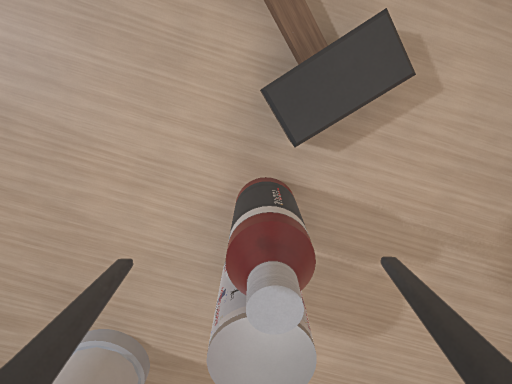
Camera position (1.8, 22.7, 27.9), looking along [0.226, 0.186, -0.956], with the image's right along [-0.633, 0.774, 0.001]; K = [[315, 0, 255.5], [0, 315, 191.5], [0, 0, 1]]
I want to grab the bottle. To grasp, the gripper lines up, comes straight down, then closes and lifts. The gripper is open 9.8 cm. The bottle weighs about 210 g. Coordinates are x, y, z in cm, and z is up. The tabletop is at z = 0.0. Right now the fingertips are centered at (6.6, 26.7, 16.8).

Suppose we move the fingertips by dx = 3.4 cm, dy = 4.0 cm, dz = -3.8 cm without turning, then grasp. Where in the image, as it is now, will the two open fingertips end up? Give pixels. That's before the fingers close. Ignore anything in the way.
(186, 310) and (361, 309)

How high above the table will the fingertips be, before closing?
12.9 cm

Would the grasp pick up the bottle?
No

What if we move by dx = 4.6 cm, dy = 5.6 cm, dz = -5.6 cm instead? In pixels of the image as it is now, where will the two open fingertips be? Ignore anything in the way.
(202, 317) and (357, 316)

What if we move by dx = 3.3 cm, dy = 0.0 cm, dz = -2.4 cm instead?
(114, 283) and (314, 282)

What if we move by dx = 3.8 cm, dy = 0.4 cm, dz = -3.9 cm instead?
(127, 279) and (308, 277)
